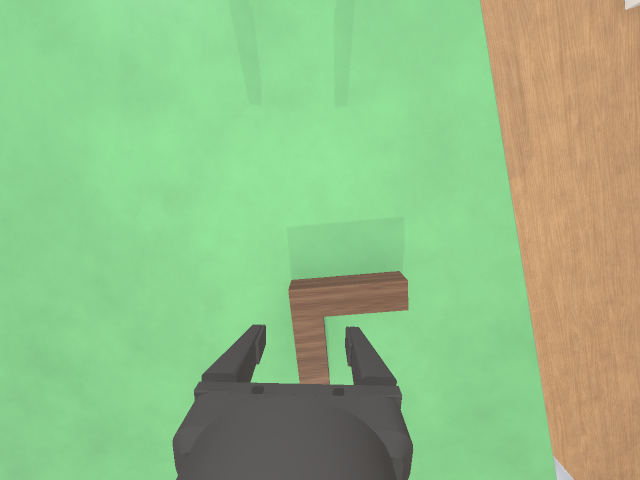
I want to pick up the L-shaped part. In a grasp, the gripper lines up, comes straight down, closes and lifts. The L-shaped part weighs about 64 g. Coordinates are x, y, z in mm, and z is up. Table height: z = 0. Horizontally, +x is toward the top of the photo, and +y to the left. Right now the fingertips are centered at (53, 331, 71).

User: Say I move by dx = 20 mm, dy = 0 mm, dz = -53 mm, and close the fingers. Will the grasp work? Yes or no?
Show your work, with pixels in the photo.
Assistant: Open fingertips: (278, 275) and (339, 277)
Their height above the table: 18 mm
Way in: a finger hits the L-shaped part at (339, 285).
Answer: No

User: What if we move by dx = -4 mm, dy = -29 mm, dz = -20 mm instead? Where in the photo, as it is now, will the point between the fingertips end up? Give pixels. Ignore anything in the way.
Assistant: (346, 323)

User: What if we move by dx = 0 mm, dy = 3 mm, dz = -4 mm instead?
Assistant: (302, 331)

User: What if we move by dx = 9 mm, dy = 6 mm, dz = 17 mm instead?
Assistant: (293, 338)

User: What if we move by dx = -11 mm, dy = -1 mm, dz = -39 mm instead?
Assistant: (309, 318)

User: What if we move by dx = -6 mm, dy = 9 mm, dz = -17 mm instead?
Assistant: (294, 328)

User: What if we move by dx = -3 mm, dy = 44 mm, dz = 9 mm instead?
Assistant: (232, 348)

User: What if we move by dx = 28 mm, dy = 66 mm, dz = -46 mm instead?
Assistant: (225, 269)

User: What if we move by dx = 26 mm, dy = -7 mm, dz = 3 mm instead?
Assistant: (316, 300)
